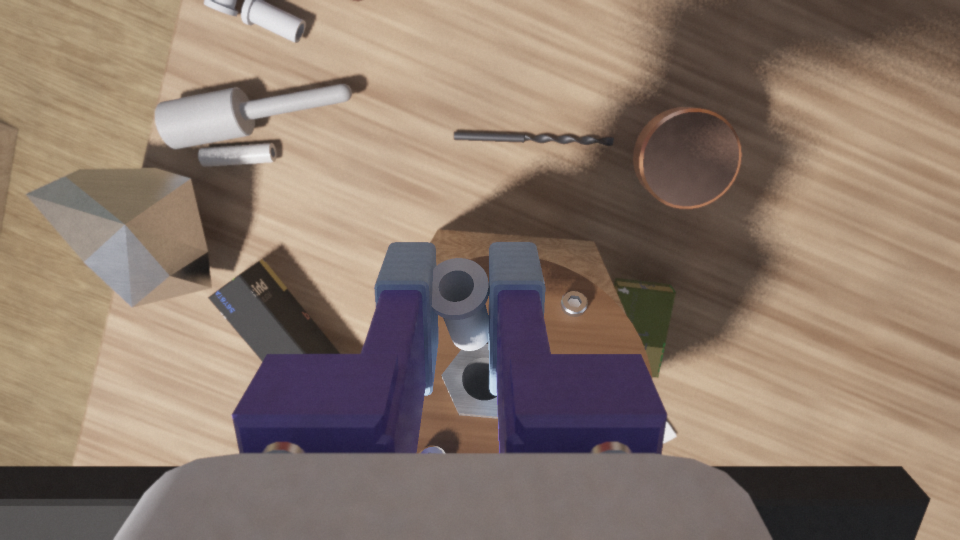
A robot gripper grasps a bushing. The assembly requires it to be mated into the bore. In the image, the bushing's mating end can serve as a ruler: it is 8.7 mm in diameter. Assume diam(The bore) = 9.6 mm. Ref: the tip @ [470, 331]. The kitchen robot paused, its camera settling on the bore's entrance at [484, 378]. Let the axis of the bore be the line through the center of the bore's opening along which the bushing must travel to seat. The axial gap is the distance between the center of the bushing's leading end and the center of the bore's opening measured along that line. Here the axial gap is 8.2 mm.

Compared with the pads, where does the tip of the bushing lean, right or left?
right
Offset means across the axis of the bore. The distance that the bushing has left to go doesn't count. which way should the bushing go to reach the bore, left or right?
right
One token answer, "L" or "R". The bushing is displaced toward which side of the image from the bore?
L
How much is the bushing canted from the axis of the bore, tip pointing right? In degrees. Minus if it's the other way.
6.8
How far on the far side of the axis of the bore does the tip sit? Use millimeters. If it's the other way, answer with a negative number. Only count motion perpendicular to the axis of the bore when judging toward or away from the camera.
7
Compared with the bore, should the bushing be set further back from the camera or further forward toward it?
Further forward
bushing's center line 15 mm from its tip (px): [460, 298]
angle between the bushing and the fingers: 54.1°
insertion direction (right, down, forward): [0.00, 0.50, 0.87]
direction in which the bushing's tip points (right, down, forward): [0.12, 0.49, 0.86]
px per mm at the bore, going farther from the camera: 4.5
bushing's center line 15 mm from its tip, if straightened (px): [469, 298]
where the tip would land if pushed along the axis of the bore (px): [471, 346]
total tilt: 6.8°
